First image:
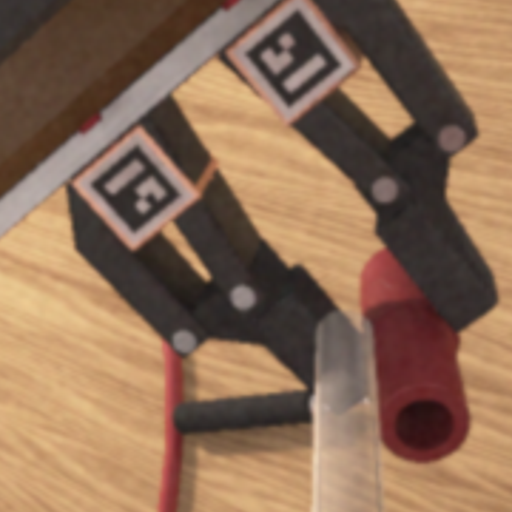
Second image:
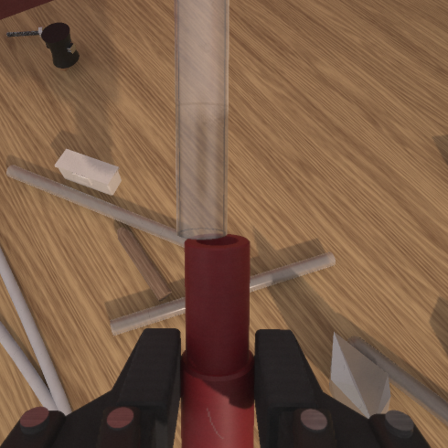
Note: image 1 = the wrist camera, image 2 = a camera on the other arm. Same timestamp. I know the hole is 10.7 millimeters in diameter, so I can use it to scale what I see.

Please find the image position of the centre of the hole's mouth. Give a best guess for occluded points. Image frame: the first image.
(424, 425)

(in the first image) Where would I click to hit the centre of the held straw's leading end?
(344, 335)

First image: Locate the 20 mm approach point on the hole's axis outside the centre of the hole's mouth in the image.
(434, 490)

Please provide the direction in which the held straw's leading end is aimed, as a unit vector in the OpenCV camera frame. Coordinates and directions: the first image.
[-0.01, -0.48, 0.88]

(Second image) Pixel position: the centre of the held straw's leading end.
(202, 233)

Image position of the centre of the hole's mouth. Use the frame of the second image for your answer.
(217, 240)

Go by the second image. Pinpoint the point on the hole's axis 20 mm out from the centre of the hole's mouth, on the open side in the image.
(217, 160)

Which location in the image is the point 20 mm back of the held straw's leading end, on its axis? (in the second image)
(201, 119)

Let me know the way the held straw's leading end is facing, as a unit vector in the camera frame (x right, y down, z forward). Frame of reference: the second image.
[-0.01, 0.99, 0.13]

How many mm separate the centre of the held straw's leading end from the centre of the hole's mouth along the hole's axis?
7.4 mm

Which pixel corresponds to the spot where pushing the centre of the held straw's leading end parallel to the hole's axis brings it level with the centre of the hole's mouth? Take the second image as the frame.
(202, 273)

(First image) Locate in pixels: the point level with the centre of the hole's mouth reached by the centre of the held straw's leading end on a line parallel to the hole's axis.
(344, 315)

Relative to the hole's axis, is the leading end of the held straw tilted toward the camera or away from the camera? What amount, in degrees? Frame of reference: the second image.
0 degrees

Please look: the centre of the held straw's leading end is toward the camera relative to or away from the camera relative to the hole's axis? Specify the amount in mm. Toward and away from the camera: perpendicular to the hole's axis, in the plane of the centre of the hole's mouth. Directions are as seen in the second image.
25.6 mm toward

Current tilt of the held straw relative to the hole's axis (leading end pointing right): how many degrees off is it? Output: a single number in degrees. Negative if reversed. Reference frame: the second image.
0

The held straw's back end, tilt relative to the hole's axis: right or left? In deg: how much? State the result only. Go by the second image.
0 degrees

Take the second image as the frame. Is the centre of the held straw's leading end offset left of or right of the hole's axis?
Left

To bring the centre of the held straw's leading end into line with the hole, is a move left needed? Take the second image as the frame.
No

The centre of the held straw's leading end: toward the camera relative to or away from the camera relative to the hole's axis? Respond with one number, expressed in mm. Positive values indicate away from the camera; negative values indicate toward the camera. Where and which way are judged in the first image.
-22.9

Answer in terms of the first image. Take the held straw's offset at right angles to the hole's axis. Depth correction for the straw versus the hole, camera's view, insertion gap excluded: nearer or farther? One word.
farther
